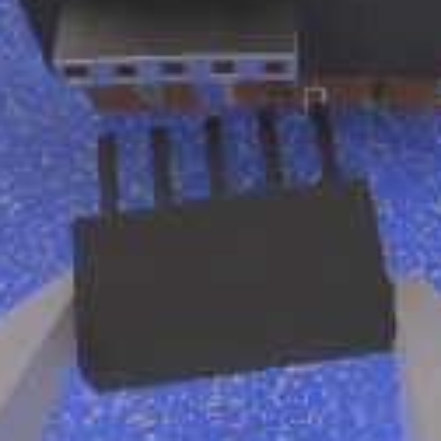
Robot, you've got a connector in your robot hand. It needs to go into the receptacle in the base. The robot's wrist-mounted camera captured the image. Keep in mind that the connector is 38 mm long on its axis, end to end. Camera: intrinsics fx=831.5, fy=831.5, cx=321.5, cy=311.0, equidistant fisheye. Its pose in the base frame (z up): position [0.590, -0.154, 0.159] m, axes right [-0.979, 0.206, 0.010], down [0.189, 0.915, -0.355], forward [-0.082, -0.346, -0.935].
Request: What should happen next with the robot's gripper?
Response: Tilt the connector's tail end 9 degrees to the left, pivoting on its leading end. Shift the connector 0.67 cm to the left and 0.32 cm further from the camera. Then push it straight in.

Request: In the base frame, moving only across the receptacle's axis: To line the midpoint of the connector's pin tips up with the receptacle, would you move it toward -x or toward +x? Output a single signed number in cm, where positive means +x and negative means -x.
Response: 0.70

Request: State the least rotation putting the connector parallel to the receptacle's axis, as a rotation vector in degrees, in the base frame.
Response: [0, 0, -9]

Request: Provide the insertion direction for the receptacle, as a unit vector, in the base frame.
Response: [-0.21, -0.98, 0.00]

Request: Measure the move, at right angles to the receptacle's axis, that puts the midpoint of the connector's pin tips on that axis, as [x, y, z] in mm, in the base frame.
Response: [7.0, -1.5, -2.0]

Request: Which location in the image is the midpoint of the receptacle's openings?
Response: (173, 71)

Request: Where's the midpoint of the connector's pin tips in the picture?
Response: (211, 122)

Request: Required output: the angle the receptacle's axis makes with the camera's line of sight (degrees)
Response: 53 degrees

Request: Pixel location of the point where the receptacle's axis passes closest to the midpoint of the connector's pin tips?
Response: (166, 130)

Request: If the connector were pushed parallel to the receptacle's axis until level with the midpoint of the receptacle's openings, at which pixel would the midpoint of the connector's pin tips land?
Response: (216, 62)

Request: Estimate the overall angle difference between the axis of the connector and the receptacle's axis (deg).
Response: 9 degrees
